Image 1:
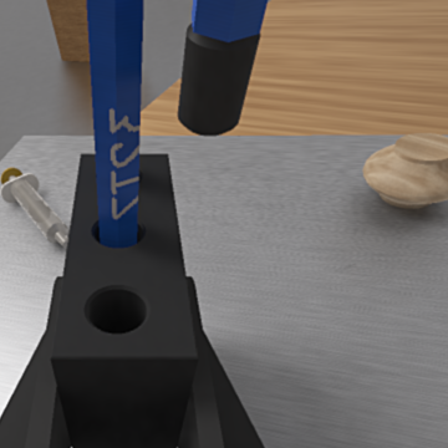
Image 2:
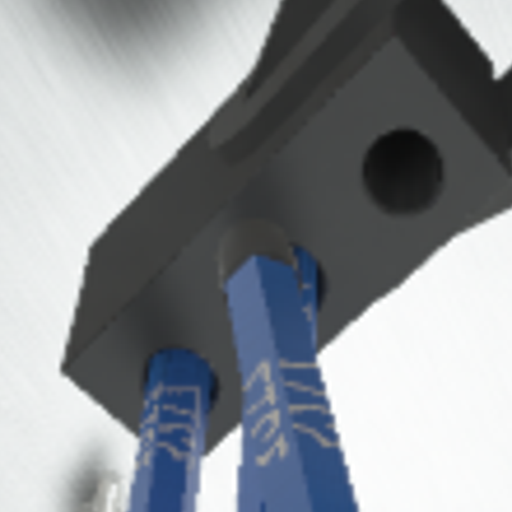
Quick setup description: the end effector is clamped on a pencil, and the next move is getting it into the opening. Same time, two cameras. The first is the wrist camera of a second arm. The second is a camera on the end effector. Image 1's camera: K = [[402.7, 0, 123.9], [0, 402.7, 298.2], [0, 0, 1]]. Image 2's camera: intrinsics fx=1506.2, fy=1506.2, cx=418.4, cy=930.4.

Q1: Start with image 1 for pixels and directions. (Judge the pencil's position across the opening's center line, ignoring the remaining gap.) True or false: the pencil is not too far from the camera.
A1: False

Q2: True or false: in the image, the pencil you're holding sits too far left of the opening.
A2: False

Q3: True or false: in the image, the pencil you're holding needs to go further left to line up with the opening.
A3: True

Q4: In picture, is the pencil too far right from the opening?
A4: Yes

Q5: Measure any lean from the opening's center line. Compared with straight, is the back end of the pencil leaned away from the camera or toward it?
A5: Toward the camera
